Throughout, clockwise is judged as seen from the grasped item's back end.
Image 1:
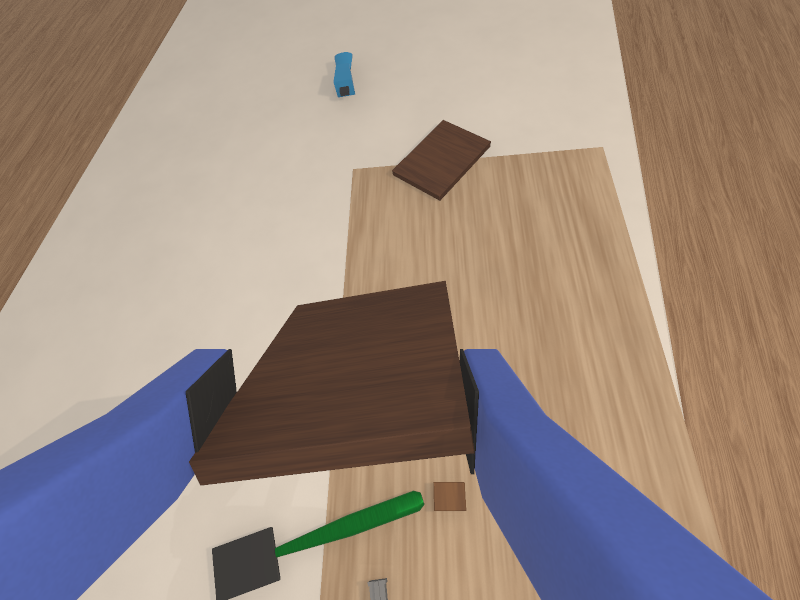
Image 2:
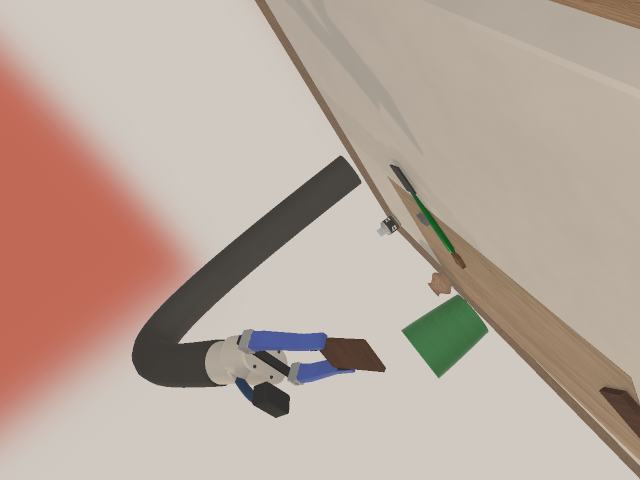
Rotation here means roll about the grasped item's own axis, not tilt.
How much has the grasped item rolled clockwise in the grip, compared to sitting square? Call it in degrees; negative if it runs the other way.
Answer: -11
